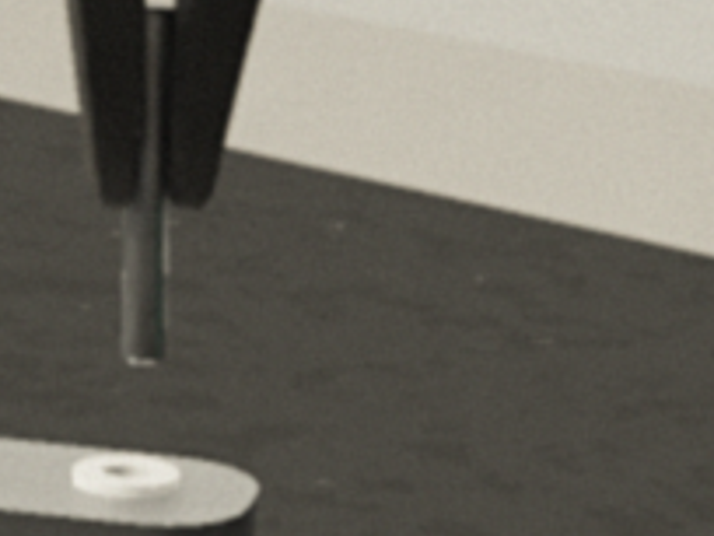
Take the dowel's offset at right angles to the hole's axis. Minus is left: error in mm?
1.4 mm
